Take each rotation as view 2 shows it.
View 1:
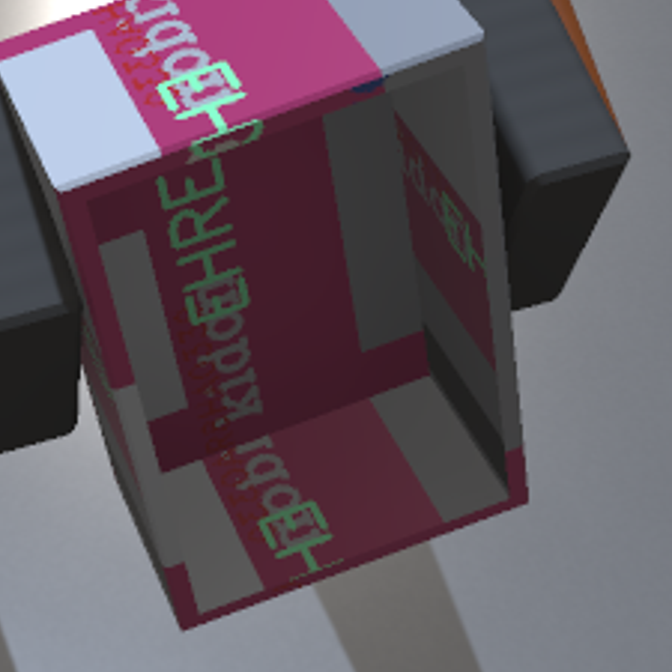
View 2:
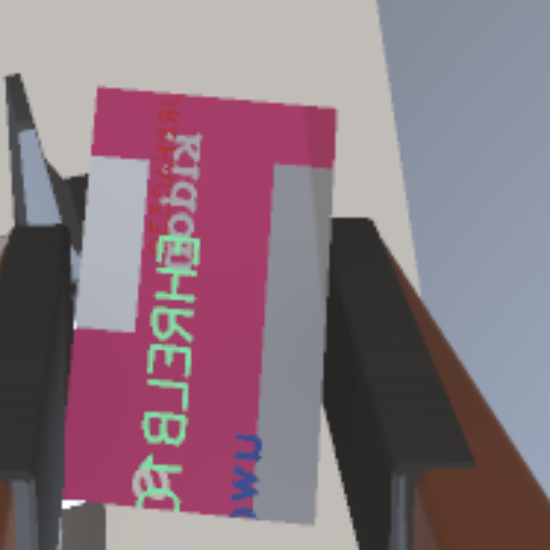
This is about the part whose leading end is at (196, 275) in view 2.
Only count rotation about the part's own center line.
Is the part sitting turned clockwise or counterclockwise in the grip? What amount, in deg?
clockwise, 6°

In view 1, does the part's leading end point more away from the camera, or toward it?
toward

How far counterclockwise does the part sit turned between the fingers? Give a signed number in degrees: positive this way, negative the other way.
-6
